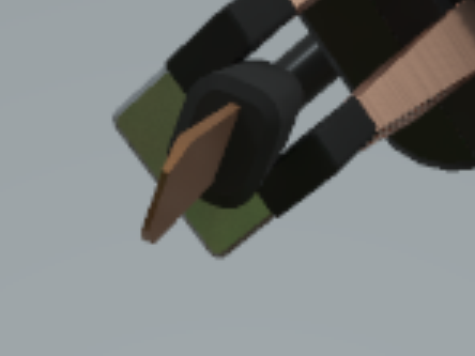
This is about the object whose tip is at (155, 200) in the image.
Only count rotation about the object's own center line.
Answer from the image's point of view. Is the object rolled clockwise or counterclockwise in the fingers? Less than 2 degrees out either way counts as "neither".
Counterclockwise
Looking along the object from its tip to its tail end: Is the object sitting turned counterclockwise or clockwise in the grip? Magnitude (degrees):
30 degrees counterclockwise
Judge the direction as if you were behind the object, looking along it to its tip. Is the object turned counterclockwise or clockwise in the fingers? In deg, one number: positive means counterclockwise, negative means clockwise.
-30
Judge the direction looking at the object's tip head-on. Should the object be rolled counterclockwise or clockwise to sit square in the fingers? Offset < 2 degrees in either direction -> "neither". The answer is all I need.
Clockwise
